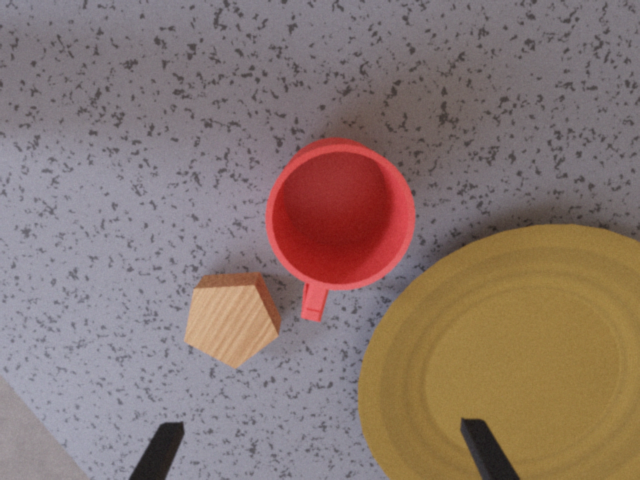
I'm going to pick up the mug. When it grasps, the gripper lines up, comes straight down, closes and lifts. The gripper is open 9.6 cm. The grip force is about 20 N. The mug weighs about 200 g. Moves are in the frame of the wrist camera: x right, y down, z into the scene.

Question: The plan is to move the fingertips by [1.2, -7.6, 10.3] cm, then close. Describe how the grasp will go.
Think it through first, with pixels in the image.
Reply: Open fingertips: [260, 220] and [422, 218]
Their height above the table: 5.7 cm
Way in: clear.
The fingers overlap it by 2.3 cm from their tips.
Width at the pads: 7.9 cm
Once gripped, the pads press on it head-on.
Weight: about 200 g
Center of mass: [334, 212], 0.4 cm horizontally from the middle of where it's gripped
The pads can hold that.
Answer: It's held firmly, and lifts cleanly.

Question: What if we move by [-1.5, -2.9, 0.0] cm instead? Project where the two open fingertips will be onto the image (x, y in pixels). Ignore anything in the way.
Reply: [141, 343] and [417, 340]

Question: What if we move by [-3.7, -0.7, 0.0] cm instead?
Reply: [79, 406] and [355, 402]

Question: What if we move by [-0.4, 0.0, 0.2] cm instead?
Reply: [174, 424] and [447, 421]

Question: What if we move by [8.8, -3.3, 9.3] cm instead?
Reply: [391, 295] and [560, 293]
